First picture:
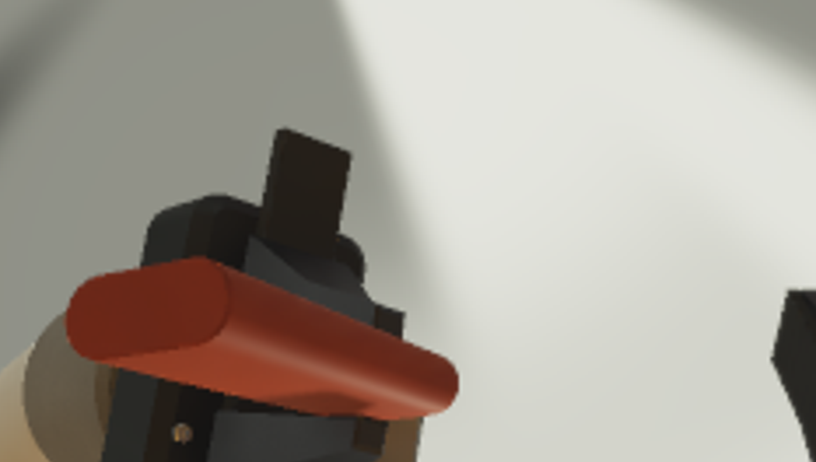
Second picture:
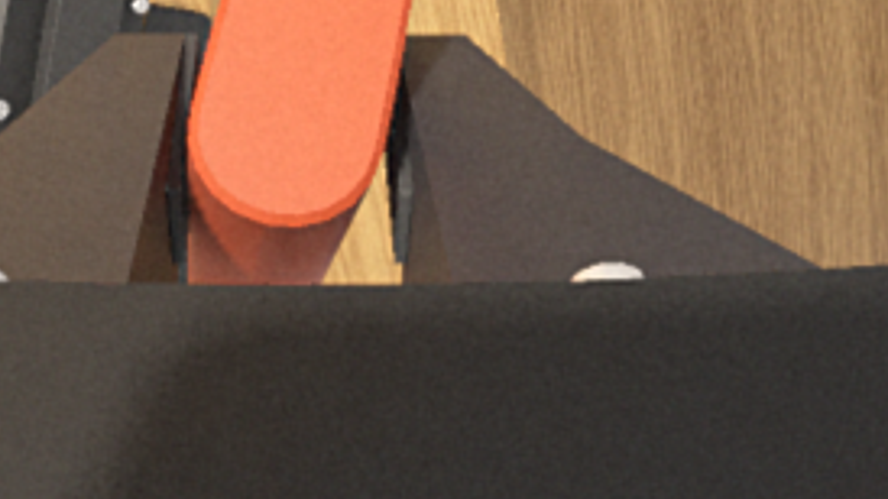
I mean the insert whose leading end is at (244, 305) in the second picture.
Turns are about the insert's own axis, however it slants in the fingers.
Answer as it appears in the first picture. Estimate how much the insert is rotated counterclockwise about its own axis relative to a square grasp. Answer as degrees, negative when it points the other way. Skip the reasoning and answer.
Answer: 12
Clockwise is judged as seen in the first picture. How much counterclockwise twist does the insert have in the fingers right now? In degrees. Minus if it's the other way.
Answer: 12
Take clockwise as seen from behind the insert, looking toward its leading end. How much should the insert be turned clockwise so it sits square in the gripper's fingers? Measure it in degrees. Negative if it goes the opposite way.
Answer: -12
